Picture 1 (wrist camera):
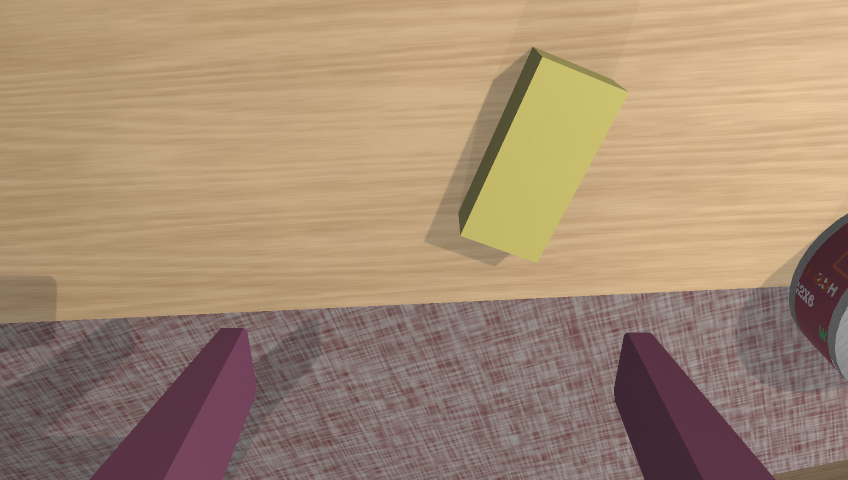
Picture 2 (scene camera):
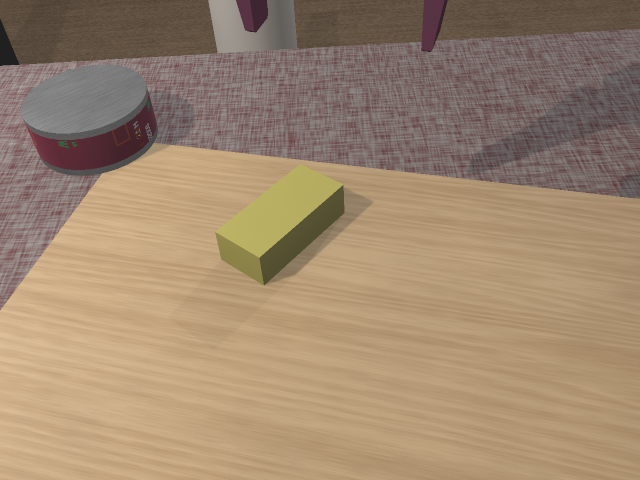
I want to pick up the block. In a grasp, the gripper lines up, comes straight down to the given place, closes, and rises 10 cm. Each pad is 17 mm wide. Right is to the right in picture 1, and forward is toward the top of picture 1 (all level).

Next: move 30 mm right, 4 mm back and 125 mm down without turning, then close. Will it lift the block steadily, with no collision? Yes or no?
Yes
